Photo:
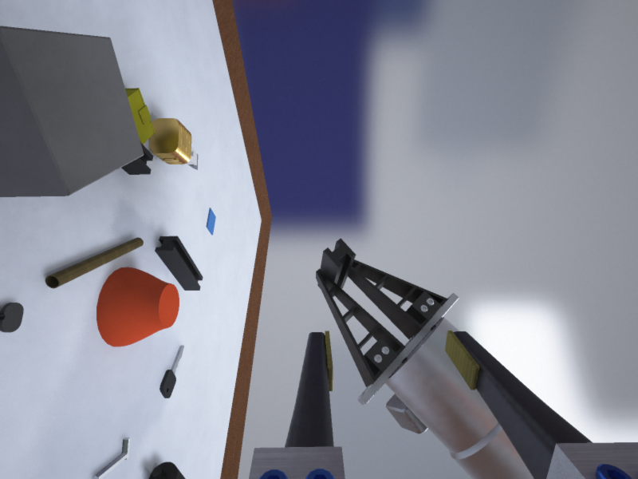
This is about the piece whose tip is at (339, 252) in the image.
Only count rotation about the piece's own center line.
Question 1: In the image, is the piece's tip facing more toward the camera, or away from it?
Toward
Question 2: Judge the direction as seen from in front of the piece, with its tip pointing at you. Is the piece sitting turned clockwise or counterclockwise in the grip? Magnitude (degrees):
Clockwise, 4 degrees
